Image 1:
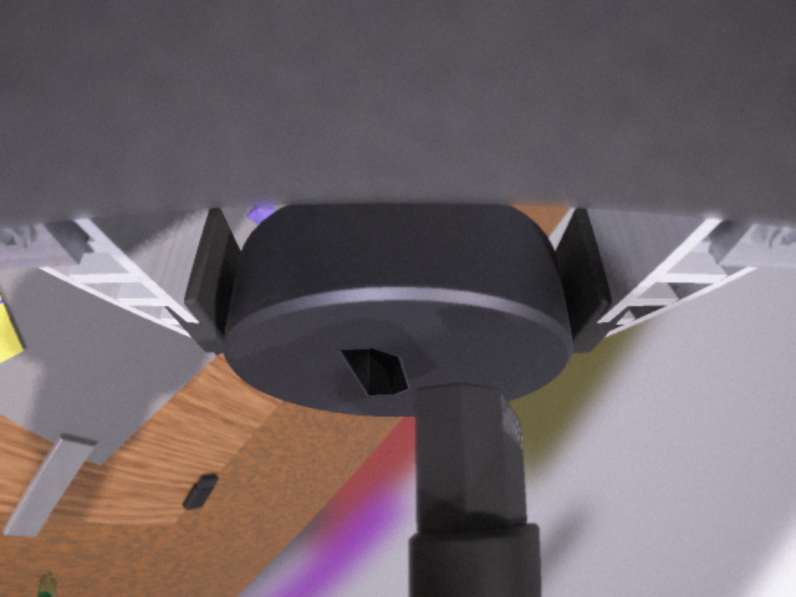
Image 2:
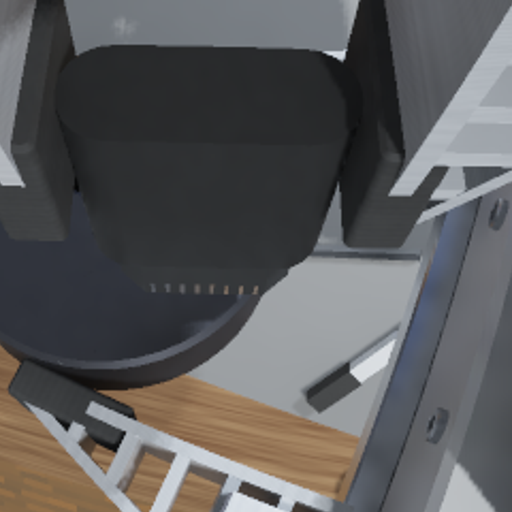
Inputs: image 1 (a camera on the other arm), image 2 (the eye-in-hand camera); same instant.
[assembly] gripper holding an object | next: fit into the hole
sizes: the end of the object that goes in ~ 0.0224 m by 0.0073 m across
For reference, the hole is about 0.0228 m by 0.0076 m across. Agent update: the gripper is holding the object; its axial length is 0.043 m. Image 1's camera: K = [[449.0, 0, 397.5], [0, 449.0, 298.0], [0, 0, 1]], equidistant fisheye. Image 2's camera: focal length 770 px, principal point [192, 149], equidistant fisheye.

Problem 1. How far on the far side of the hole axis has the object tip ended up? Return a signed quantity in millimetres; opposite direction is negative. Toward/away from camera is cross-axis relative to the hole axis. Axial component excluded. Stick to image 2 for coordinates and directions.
-20.0
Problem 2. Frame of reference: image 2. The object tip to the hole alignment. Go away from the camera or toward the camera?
away
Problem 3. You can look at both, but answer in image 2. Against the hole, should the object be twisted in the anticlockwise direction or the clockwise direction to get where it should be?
clockwise
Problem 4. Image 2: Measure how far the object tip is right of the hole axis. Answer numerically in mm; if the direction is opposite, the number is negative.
10.5
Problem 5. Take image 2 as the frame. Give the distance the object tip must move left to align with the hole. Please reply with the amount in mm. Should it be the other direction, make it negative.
10.5
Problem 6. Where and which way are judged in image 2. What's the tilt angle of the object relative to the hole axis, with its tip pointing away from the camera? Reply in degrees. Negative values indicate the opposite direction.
0
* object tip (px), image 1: [479, 409]
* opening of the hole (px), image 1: [379, 374]
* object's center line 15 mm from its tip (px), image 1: [485, 544]
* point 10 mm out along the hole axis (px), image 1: [379, 436]
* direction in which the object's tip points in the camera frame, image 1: [0.00, -0.88, 0.47]
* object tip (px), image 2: [204, 269]
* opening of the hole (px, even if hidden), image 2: [123, 182]
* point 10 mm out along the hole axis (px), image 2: [117, 151]
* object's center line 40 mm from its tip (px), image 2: [208, 111]
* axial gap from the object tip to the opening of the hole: 10.7 mm
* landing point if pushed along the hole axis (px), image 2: [204, 294]
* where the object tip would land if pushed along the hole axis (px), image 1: [473, 323]
